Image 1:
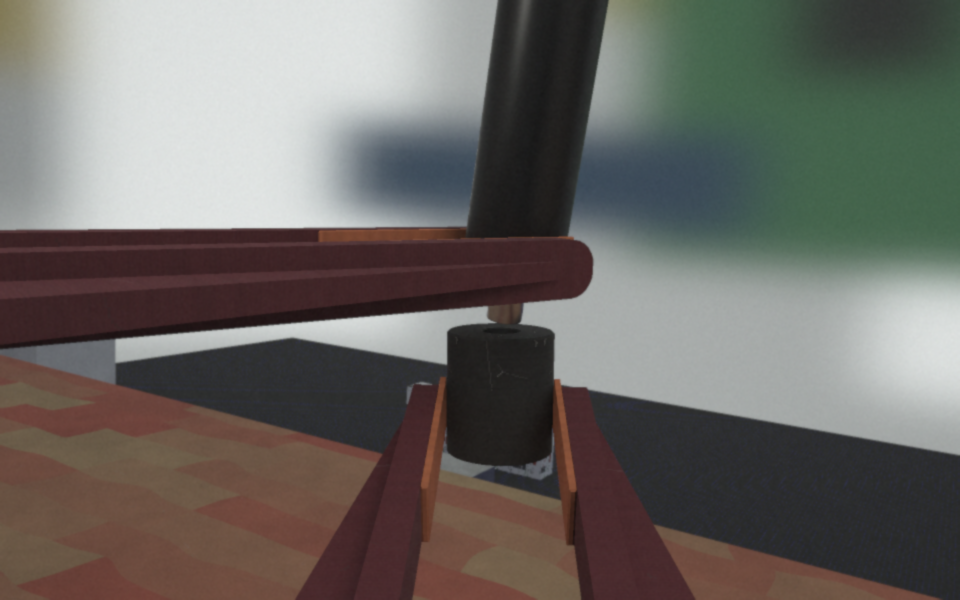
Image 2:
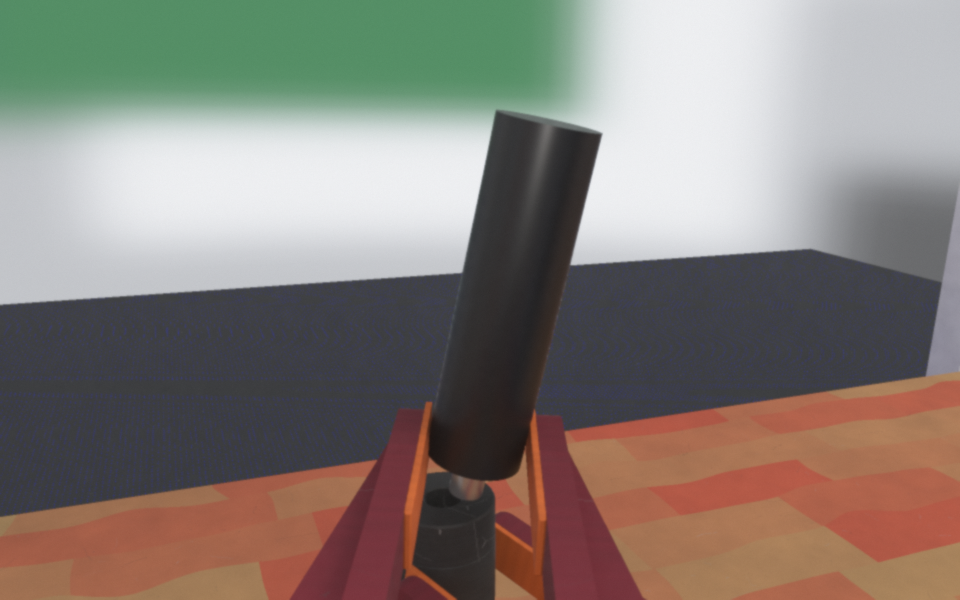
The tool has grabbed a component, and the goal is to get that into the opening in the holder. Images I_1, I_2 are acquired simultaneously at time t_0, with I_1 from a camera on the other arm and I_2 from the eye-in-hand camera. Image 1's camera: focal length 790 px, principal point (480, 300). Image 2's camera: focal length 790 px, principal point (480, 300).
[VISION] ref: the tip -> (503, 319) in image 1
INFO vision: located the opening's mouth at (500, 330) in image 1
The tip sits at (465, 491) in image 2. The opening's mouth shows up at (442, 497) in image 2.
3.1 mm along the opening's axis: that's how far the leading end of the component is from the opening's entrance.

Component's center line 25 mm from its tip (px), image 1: (523, 188)
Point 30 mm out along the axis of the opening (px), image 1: (503, 176)
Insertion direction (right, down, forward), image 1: [-0.01, 0.99, 0.12]
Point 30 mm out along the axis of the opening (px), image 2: (440, 357)
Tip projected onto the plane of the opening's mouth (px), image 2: (465, 505)
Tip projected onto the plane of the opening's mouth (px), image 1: (503, 335)

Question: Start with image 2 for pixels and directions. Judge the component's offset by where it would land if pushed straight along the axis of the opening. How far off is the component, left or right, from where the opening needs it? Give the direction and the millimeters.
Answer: 4 mm right

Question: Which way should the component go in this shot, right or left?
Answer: It should go left.

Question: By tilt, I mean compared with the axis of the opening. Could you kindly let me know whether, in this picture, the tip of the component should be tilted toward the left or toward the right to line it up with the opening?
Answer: The tip should be tilted toward the right.

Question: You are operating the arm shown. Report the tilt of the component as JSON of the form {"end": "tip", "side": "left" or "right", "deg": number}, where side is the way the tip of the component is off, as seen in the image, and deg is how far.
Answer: {"end": "tip", "side": "left", "deg": 12}

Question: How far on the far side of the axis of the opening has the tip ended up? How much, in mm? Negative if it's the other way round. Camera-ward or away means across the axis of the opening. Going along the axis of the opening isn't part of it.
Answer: -3

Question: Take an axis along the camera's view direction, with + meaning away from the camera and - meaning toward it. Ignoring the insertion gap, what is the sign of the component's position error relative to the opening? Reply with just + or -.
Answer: -

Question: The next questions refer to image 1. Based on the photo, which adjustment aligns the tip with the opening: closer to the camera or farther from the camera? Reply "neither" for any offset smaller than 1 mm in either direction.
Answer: Farther
